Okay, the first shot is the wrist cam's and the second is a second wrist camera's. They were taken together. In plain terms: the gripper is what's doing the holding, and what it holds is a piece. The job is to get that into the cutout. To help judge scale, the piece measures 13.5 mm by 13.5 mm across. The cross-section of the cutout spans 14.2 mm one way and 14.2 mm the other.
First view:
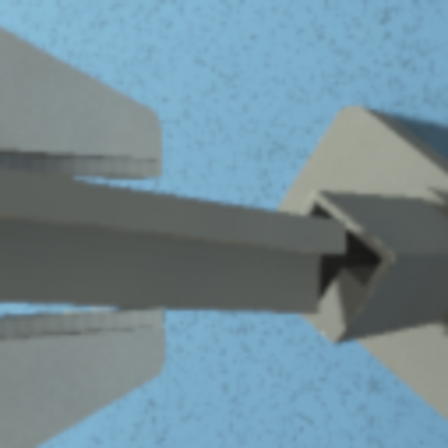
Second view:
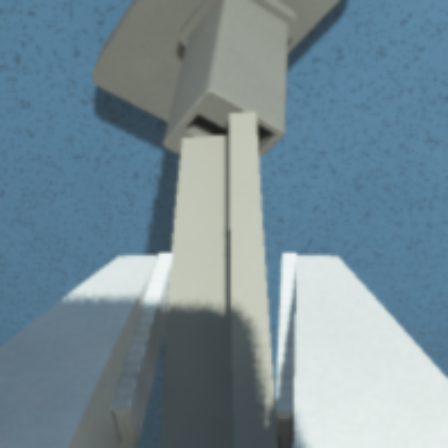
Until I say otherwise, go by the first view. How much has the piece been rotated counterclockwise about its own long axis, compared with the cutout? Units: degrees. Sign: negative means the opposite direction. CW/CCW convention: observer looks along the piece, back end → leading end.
+38

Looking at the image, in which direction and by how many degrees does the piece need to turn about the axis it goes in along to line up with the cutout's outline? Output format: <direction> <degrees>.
clockwise 38

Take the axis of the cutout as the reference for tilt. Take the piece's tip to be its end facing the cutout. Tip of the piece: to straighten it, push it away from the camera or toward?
Away

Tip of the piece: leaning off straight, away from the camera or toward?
Toward

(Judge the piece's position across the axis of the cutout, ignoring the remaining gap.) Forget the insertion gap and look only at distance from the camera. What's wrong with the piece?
Too far from the camera.

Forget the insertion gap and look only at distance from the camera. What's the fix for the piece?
Move it toward the camera.

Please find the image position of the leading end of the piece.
[309, 268]

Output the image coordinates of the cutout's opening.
[324, 267]

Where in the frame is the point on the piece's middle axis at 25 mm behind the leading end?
[191, 257]

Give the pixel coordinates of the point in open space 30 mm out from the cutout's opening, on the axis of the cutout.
[206, 275]

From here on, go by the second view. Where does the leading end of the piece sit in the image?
[220, 144]

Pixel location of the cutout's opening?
[222, 139]

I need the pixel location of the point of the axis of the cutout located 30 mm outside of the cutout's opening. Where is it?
[207, 265]

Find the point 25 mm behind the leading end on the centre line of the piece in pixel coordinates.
[219, 234]

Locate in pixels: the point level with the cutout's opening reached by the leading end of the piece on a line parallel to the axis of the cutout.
[221, 135]

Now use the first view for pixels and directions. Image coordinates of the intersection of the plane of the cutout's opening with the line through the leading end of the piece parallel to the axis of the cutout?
[318, 267]
